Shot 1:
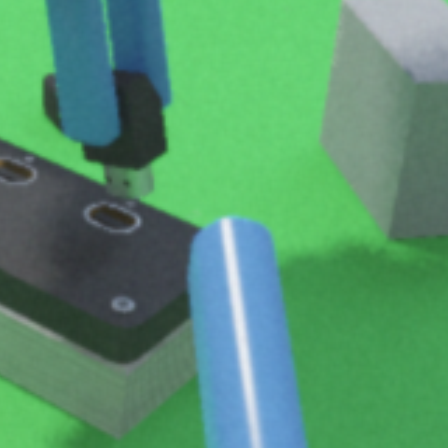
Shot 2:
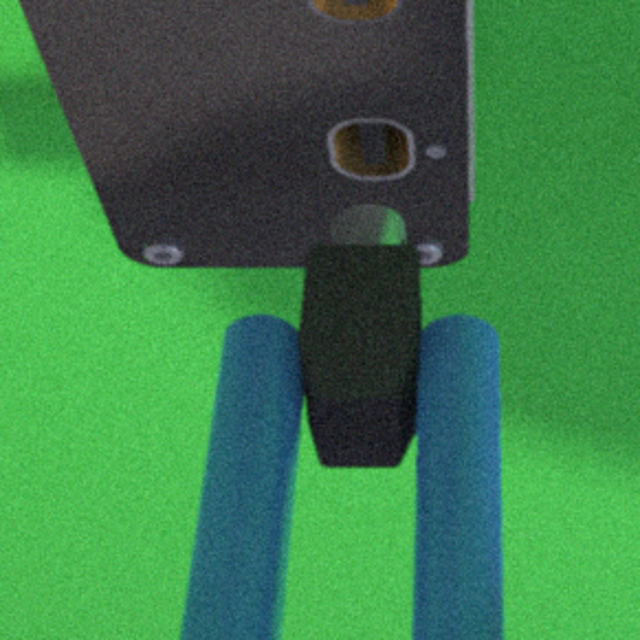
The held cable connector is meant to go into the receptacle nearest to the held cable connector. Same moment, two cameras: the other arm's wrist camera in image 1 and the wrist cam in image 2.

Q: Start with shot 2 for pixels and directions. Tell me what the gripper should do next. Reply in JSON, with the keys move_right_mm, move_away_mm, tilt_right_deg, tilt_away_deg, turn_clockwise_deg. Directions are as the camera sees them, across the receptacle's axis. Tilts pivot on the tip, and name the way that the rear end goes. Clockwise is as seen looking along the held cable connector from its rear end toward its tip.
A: {"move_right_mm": -0.2, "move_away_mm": -3.9, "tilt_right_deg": 1, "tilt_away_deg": 14, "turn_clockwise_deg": -1}
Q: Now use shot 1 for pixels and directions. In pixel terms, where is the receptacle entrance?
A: (112, 217)
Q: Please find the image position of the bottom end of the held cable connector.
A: (130, 190)
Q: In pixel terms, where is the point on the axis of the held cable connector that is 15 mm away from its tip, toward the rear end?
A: (121, 124)
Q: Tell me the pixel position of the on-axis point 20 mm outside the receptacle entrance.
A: (120, 136)
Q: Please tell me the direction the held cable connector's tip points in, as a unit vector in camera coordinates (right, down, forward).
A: [0.15, 0.94, 0.31]
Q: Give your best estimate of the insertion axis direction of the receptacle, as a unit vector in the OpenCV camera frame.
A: [-0.05, 0.89, 0.46]
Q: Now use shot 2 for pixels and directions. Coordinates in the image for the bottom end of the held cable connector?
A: (369, 238)
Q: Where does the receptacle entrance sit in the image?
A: (371, 149)
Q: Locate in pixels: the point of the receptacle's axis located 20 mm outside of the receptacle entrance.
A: (364, 319)
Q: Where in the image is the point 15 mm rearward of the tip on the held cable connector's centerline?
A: (363, 348)
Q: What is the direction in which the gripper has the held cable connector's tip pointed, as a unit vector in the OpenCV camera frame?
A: [0.00, -0.69, 0.72]
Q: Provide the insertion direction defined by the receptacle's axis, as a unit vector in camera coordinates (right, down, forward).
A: [0.00, -0.85, 0.53]
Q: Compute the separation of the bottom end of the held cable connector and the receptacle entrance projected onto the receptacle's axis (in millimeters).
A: 8.6
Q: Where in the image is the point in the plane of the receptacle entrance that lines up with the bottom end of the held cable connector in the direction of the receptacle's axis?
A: (372, 169)
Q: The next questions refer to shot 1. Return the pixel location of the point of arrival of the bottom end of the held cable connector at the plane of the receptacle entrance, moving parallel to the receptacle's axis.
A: (127, 225)
